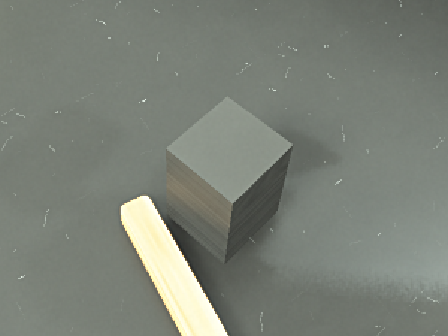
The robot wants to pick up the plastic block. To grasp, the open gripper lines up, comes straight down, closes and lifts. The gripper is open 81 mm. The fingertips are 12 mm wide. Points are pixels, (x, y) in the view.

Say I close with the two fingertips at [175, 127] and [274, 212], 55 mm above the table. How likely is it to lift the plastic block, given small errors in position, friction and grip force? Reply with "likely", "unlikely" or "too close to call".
likely
